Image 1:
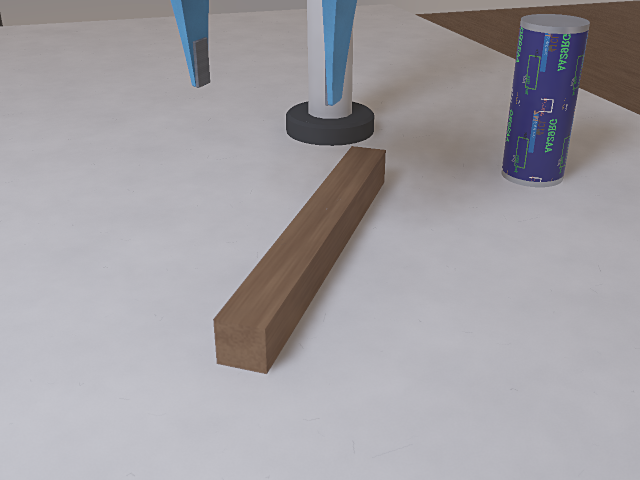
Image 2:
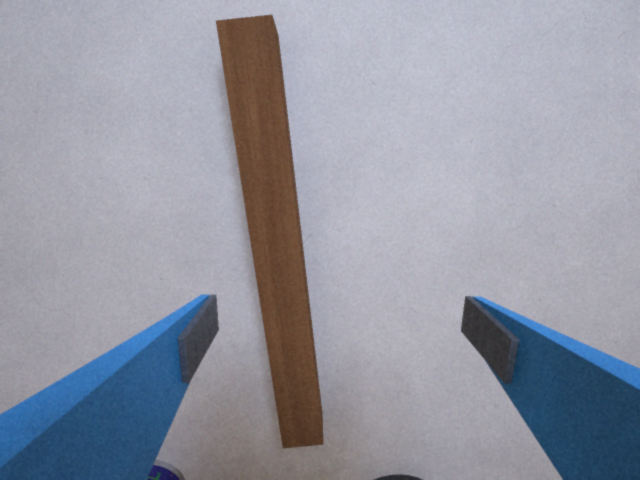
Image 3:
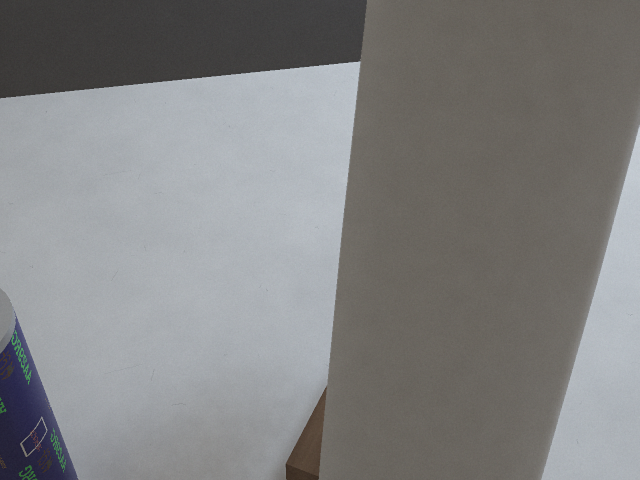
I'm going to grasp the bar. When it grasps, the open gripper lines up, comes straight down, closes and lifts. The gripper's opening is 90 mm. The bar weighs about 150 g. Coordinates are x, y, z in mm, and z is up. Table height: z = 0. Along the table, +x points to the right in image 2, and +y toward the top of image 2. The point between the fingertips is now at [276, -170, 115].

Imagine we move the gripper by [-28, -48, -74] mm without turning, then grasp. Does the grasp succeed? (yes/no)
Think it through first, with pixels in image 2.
Open fingertips: [212, 328] and [357, 328]
Their height above the table: 41 mm
Way in: clear.
Between the pads: nothing. They close 12 mm short of it.
Answer: no
